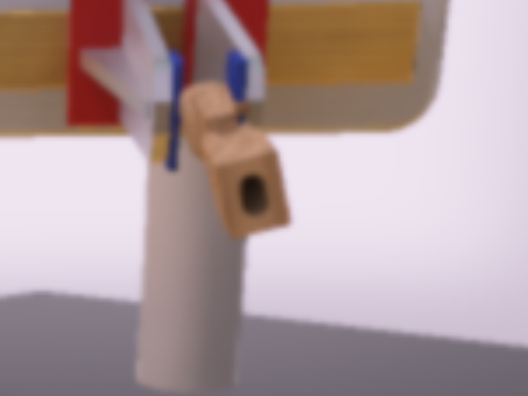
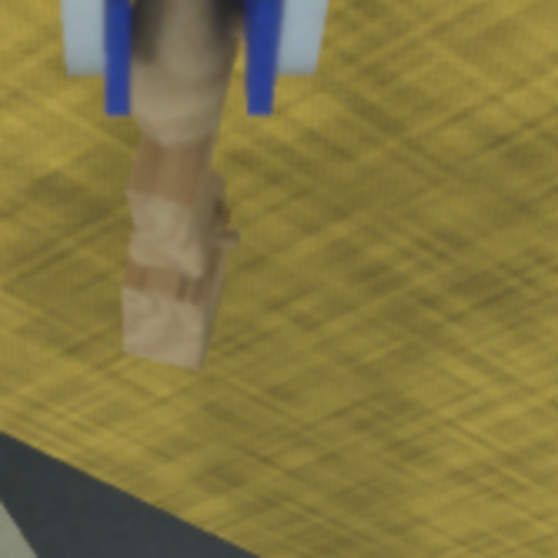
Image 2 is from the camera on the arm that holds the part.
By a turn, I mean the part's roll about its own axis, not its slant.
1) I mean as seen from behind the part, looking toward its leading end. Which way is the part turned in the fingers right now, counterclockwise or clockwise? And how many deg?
clockwise, 15°

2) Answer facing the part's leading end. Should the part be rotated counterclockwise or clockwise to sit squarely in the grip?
clockwise

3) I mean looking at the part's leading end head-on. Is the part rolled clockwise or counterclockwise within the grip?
counterclockwise

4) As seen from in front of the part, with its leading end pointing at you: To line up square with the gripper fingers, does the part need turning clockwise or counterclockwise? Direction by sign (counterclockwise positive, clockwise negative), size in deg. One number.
-15
